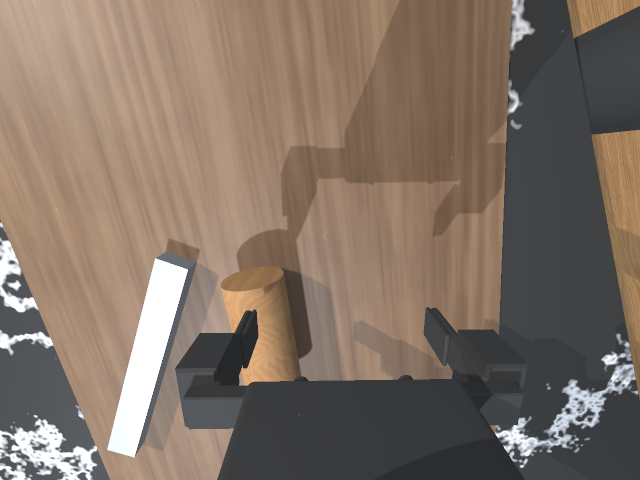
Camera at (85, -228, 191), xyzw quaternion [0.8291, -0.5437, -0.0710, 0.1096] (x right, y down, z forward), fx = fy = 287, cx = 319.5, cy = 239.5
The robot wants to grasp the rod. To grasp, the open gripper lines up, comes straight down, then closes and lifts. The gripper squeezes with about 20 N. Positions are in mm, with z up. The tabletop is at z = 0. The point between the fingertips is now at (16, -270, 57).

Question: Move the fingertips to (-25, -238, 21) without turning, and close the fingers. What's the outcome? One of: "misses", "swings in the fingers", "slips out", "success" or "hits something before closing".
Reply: success

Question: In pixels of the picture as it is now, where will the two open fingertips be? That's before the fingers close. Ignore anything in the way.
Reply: (202, 326) and (333, 325)
